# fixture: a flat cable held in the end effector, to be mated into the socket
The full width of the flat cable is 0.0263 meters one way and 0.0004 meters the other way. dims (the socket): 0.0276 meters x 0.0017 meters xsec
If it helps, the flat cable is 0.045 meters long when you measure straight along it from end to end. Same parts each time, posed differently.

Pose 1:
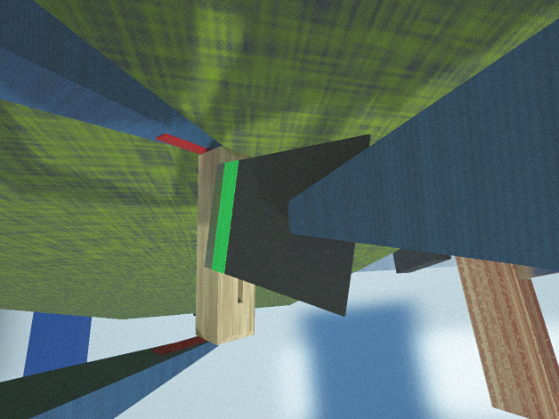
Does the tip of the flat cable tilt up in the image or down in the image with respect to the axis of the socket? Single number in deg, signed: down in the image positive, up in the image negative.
-6

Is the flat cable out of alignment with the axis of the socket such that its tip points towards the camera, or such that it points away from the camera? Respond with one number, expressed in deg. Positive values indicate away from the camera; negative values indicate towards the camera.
+3

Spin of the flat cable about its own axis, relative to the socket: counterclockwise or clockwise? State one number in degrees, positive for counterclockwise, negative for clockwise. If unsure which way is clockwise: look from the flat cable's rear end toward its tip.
-3

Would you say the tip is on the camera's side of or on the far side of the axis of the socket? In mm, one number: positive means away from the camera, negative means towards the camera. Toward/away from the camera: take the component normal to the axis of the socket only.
-12.6

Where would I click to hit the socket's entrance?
x=241, y=257

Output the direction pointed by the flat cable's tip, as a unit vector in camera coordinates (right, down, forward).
[-0.72, -0.12, 0.68]

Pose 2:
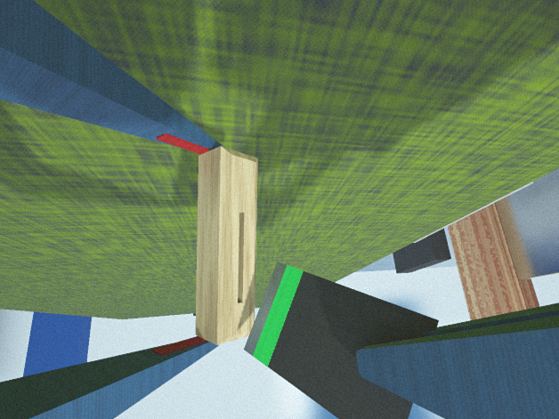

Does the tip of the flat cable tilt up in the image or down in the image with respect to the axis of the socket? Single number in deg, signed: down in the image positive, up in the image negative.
-11

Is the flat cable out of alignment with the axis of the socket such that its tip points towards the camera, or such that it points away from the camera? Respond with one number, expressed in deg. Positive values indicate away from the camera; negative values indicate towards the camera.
-5

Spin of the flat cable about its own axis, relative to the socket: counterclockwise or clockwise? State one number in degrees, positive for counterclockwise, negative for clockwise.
-17

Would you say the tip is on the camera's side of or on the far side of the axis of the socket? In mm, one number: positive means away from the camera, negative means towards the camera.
+3.1

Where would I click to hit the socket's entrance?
x=241, y=257

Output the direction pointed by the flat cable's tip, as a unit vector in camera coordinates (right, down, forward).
[-0.76, -0.22, 0.61]

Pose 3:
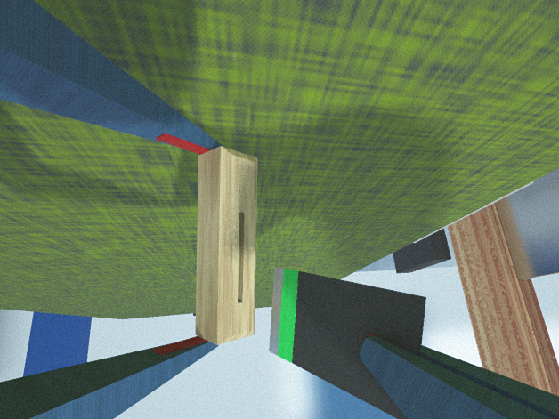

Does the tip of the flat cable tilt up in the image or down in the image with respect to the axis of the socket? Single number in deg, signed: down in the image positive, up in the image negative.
-4

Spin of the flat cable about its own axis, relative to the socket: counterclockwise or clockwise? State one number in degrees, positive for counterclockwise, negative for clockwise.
0

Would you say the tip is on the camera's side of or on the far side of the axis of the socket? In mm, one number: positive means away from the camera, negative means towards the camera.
+9.4

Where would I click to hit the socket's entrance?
x=241, y=257

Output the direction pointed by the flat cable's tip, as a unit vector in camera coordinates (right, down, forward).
[-0.75, -0.09, 0.66]

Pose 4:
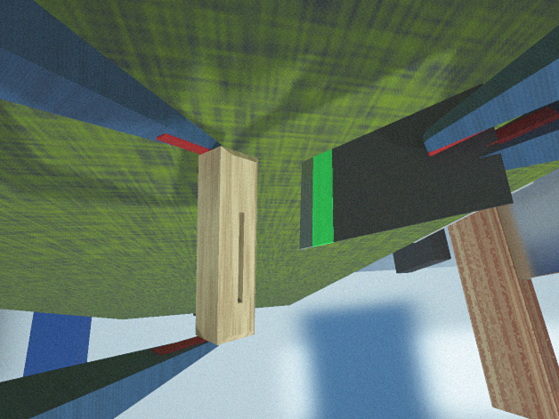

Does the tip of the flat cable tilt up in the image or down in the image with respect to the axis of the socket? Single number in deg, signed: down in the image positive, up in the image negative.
+10

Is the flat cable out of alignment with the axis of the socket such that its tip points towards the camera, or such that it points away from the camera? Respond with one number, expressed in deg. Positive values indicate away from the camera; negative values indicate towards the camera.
-8

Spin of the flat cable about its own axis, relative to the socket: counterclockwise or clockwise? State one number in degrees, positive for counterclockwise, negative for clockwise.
-15

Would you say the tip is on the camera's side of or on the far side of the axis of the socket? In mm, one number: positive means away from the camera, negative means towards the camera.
+6.2

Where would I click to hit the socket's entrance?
x=241, y=257

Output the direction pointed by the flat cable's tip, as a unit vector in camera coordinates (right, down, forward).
[-0.82, 0.17, 0.55]

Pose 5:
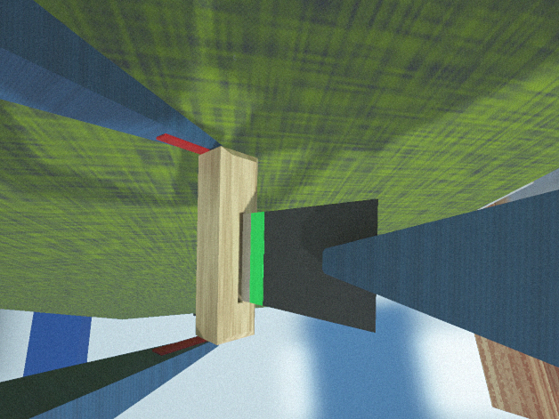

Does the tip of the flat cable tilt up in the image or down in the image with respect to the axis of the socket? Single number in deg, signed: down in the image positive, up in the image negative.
0

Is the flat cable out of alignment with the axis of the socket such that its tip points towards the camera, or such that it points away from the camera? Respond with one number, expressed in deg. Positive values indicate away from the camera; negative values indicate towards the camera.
0

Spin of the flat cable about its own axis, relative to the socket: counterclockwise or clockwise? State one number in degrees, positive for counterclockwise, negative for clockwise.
0

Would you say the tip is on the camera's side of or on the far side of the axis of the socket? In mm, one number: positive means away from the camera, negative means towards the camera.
0.0

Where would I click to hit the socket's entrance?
x=241, y=257

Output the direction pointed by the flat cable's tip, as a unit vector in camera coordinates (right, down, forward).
[-0.76, -0.02, 0.65]

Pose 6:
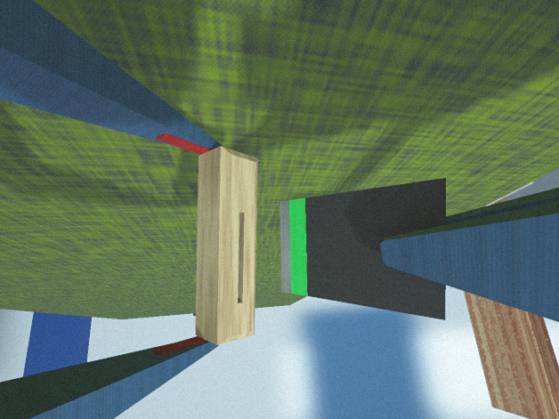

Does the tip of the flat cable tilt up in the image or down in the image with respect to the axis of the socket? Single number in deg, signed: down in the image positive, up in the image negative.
0

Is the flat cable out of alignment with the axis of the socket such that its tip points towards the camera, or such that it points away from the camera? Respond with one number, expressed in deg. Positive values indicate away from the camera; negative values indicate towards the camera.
0

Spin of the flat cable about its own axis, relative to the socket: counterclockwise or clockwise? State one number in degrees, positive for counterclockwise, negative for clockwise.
+4

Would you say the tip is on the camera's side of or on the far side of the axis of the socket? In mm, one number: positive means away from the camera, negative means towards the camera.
+5.3

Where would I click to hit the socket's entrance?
x=241, y=257

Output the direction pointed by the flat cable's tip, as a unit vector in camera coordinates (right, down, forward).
[-0.76, -0.02, 0.65]

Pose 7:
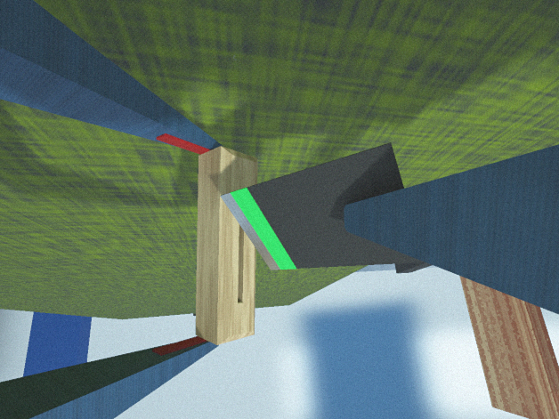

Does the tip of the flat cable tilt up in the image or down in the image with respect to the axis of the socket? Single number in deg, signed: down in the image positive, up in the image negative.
+6

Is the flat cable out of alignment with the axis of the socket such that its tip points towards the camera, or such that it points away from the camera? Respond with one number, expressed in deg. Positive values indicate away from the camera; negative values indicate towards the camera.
-6

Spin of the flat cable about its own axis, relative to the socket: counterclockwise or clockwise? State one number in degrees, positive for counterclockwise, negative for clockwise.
+41

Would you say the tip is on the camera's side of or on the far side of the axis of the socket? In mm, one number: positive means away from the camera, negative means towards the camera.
-2.8

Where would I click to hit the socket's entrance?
x=241, y=257

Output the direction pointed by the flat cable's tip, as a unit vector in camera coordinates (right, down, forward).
[-0.81, 0.08, 0.57]

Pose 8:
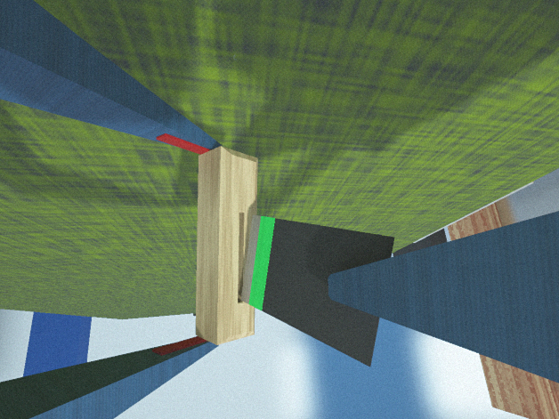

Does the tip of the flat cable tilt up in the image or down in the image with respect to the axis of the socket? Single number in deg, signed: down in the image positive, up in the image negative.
-9

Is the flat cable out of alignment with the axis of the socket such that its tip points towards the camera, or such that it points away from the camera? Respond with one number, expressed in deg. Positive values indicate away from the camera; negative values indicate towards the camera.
-1

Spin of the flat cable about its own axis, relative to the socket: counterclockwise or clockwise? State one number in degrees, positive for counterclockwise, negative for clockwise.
-1

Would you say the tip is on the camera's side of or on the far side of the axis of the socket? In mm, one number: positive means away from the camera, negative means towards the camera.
+0.4

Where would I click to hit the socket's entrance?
x=241, y=257

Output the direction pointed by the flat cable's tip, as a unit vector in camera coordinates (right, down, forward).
[-0.75, -0.18, 0.64]
